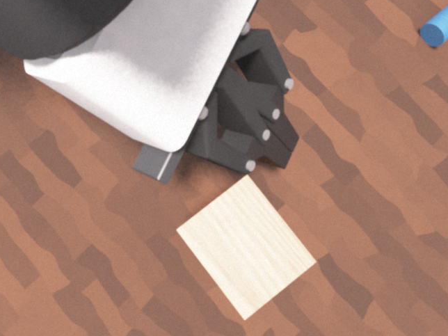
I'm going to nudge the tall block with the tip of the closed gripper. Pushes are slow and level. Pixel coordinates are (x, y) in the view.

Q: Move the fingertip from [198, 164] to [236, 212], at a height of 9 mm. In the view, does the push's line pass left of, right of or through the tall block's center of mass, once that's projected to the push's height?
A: Right of it

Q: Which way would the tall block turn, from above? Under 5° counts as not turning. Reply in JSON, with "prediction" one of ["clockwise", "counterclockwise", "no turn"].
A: {"prediction": "clockwise"}
